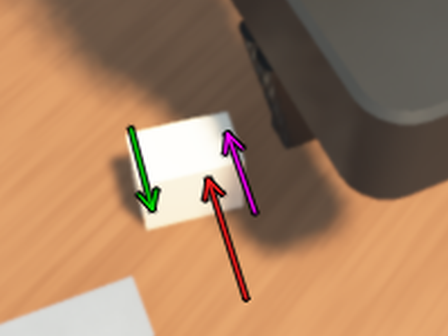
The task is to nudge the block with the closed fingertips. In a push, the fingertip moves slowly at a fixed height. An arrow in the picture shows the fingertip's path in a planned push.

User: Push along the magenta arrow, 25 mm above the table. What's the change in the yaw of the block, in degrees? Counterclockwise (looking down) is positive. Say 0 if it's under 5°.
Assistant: 54
